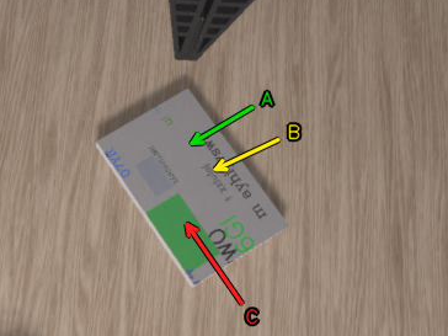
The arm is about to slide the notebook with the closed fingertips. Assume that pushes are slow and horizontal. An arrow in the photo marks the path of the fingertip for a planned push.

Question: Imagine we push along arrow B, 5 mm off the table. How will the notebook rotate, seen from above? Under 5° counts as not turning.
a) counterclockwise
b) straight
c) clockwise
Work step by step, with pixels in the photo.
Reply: The push goes from (278, 139) to (215, 169).
In the photo, it goes mostly left.
The center of mass is at (189, 185).
The push's line passes through the center of mass.
Pushing left, through the center of mass, slides it with almost no turn.
Answer: b
